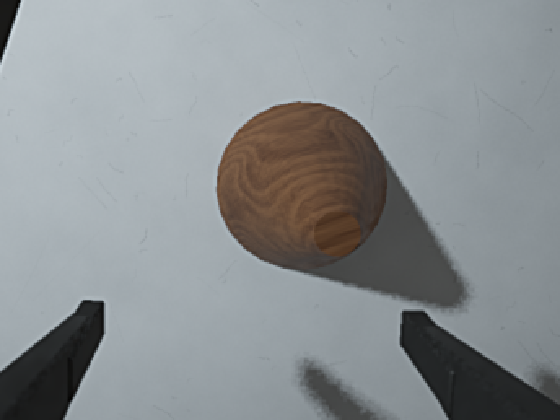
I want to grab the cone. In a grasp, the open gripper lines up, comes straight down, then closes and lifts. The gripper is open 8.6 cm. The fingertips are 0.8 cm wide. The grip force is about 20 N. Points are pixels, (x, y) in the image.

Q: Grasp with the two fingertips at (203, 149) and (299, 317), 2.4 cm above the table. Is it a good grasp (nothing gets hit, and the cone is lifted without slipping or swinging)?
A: No
